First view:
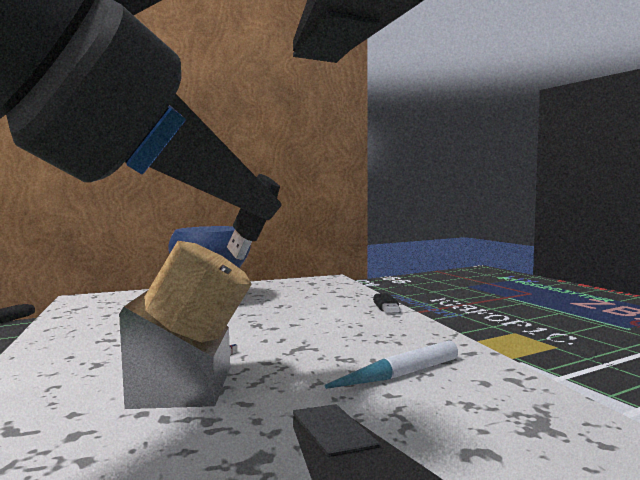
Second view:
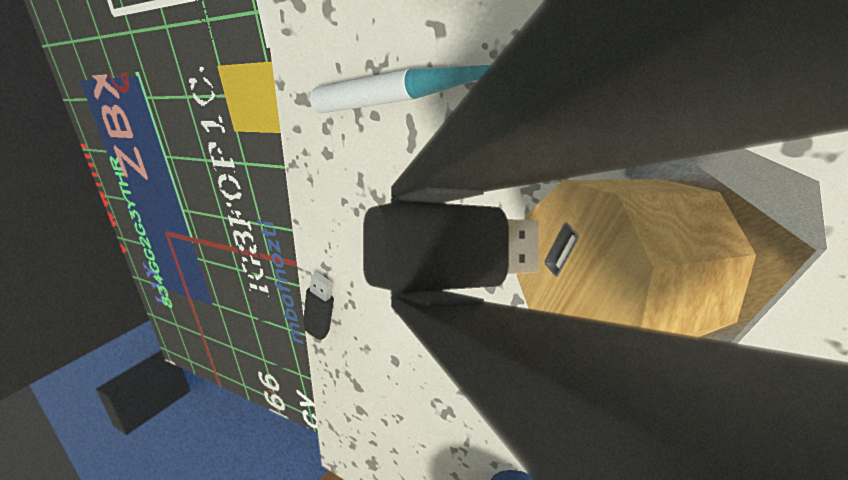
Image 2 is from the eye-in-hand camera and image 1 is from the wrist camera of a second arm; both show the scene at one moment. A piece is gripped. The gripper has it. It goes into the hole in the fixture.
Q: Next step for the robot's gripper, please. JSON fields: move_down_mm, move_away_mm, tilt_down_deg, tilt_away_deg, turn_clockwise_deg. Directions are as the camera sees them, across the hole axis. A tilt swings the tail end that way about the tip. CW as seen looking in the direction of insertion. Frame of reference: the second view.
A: {"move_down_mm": 1.4, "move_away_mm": 1.5, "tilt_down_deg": 3, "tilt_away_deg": 10, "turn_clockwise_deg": 40}
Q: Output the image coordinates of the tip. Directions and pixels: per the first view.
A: (234, 253)
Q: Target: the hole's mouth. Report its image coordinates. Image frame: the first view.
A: (225, 269)
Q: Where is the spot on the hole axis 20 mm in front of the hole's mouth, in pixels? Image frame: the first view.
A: (245, 236)
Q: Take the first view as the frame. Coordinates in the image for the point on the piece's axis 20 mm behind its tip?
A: (250, 219)
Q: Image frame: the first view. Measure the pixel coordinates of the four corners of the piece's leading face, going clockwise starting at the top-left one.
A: (226, 247), (233, 248), (243, 260), (235, 258)
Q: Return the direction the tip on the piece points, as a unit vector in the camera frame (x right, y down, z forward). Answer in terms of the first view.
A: [-0.45, 0.86, 0.23]
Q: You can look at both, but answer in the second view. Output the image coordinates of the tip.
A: (531, 246)
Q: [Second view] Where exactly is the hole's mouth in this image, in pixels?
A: (560, 249)
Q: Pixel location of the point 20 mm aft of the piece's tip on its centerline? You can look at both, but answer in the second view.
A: (466, 246)
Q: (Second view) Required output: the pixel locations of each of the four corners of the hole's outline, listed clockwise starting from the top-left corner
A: (565, 223), (577, 236), (556, 275), (545, 262)
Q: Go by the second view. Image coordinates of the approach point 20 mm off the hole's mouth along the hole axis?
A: (493, 256)
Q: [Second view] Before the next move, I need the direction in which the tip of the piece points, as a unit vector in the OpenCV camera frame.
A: [0.80, 0.00, 0.60]
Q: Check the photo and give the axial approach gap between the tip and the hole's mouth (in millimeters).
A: 10
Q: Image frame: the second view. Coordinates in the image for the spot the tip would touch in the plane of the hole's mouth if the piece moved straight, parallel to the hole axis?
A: (564, 243)
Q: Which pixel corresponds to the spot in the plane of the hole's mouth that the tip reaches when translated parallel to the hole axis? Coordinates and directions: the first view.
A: (224, 270)
